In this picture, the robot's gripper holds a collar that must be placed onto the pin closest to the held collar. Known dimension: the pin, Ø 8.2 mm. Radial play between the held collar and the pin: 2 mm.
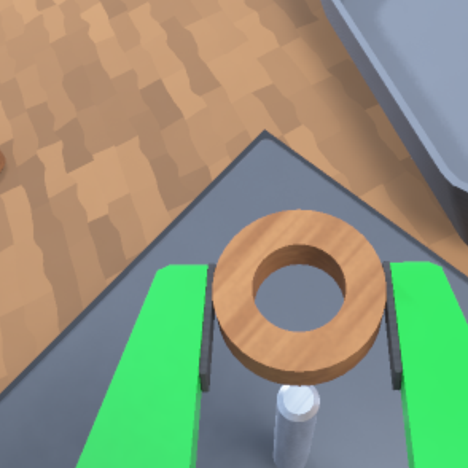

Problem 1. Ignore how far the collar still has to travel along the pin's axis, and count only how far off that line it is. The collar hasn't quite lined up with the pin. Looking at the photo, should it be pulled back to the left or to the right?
It should be pulled back to the right.
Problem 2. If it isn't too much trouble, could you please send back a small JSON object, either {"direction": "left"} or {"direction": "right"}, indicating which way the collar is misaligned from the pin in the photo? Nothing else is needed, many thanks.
{"direction": "left"}
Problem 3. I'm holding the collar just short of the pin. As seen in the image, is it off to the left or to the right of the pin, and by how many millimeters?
To the left, 1.7 mm
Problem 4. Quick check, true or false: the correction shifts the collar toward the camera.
False
